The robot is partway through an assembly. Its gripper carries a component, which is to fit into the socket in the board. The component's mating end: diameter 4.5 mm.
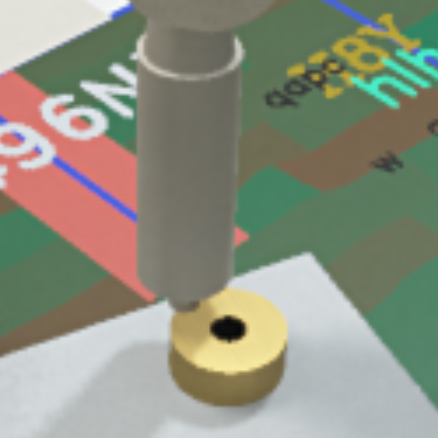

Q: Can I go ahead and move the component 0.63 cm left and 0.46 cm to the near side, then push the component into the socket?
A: No. That move goes the wrong way. Swing the component's upper end 3° to the near side, pivoting on its tip. Shift the component 0.63 cm right and 0.46 cm to the near side. Then guide it straight in.
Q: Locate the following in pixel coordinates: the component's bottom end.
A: [184, 302]
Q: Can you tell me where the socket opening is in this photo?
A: [228, 329]
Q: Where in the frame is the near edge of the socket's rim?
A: [228, 342]
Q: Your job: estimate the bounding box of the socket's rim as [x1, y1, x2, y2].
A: [210, 315, 247, 342]
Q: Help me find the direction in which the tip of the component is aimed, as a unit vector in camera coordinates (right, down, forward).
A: [-0.08, 0.77, 0.64]
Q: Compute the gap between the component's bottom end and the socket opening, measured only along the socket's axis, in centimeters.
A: 0.03
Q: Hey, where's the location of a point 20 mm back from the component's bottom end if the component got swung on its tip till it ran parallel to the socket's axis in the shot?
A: [186, 193]
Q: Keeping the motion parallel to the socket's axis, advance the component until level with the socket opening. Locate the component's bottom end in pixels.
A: [184, 303]
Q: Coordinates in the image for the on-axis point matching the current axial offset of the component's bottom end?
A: [228, 327]
